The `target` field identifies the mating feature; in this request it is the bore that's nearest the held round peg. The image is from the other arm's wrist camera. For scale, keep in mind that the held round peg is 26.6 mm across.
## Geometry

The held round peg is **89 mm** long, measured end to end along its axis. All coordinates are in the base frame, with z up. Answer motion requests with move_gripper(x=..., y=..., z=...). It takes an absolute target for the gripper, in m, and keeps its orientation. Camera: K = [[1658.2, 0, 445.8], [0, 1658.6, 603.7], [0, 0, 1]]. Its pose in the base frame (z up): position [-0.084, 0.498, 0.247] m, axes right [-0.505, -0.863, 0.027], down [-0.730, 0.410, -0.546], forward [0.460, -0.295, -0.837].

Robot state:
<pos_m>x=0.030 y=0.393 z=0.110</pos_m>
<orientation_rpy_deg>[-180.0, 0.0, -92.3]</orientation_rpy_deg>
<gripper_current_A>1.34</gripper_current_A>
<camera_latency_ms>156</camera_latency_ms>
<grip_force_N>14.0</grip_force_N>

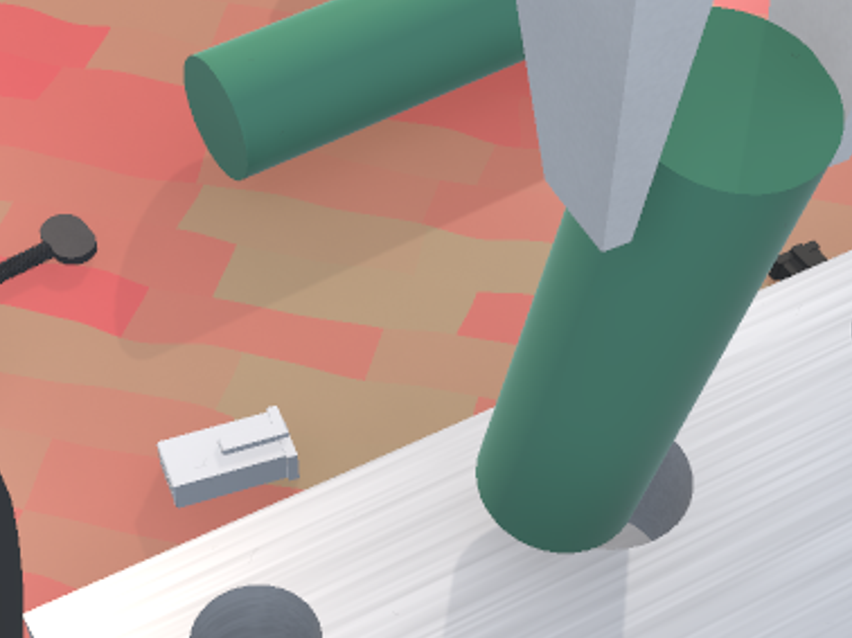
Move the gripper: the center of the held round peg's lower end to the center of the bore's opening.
move_gripper(x=0.030, y=0.383, z=0.105)

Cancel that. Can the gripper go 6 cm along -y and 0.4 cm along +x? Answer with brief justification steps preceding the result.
Now at x=0.030 y=0.393 z=0.110
Move by x=0.004 y=-0.060 z=0.000
x: 0.030 + 0.004 = 0.034
y: 0.393 - 0.060 = 0.333
z: 0.110 + 0.000 = 0.110
=> move_gripper(x=0.034, y=0.333, z=0.110)
